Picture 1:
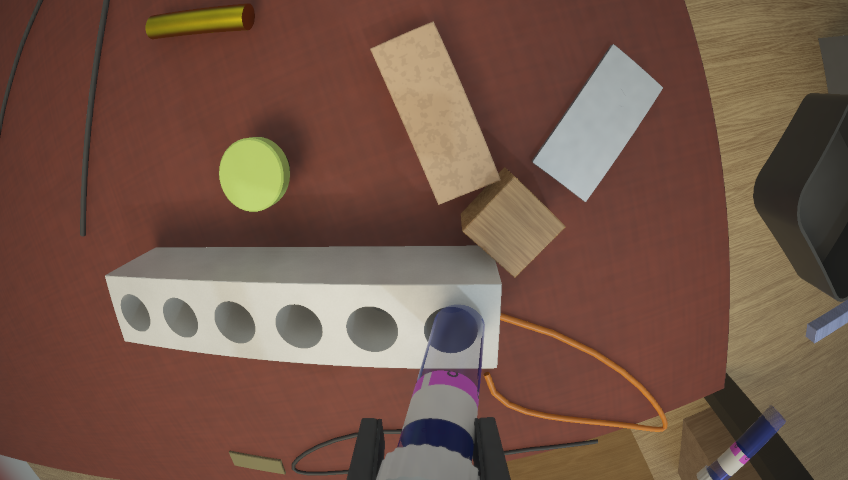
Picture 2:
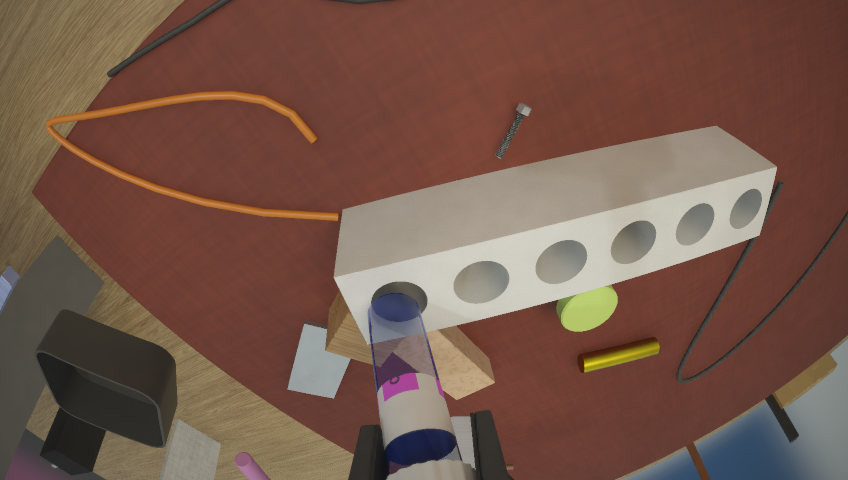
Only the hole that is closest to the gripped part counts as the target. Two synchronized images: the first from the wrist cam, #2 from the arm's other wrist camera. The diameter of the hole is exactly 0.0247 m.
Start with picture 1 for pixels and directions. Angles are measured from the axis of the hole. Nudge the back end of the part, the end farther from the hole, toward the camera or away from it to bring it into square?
Toward the camera

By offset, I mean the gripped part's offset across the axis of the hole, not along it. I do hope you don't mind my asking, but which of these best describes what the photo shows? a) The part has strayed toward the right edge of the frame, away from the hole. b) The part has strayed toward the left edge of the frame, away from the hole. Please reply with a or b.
a

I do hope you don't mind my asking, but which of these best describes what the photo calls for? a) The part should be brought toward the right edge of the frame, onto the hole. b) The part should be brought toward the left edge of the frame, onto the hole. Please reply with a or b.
b

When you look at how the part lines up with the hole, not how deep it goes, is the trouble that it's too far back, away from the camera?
No

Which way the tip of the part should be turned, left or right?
It should be turned to the left.
